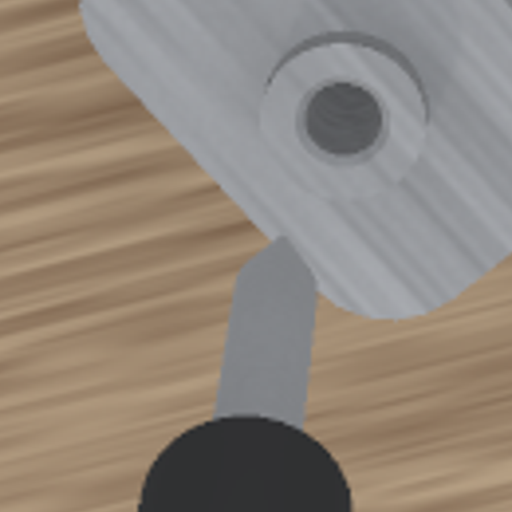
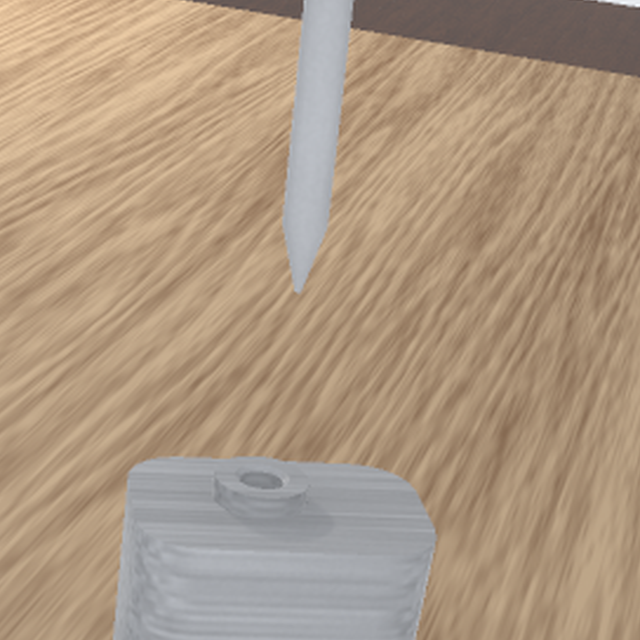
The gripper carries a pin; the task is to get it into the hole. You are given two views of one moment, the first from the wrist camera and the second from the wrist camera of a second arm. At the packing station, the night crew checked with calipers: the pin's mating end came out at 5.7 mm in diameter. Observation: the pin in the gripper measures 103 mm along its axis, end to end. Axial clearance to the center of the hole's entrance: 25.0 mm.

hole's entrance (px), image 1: (342, 122)
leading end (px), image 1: (282, 240)
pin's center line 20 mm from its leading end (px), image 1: (266, 361)
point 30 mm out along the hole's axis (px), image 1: (318, 265)
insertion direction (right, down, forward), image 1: [0.02, -0.30, 0.95]
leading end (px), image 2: (298, 291)
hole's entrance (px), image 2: (261, 476)
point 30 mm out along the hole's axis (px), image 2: (292, 258)
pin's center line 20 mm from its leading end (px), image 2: (315, 130)
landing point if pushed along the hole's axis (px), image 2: (272, 470)
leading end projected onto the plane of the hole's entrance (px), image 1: (306, 123)

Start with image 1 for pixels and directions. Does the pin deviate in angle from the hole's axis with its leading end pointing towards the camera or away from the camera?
towards

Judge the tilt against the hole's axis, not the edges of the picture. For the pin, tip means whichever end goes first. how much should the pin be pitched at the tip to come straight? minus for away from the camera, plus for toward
-2°

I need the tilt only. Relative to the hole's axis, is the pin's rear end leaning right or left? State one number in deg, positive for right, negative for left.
1

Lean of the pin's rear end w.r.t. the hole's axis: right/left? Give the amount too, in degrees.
1 degree right

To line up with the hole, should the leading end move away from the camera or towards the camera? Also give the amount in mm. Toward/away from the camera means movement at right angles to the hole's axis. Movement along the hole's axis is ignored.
1 mm towards

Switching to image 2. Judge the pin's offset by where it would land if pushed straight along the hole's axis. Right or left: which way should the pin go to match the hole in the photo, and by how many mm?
Left, 1 mm

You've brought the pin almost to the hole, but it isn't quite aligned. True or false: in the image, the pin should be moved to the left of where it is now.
True
